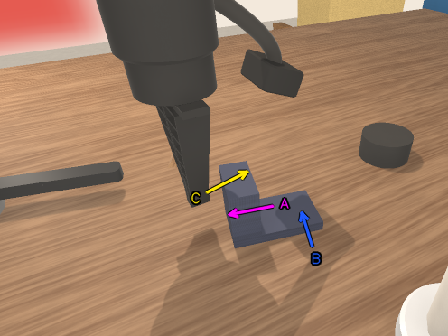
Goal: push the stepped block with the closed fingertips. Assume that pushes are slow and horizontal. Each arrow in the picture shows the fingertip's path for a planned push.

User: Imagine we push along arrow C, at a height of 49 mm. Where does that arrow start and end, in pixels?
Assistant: From [207, 192] to [247, 171]

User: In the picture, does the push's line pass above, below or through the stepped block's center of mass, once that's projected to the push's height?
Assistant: Above it

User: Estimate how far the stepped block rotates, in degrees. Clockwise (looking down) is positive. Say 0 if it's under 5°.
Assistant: 35
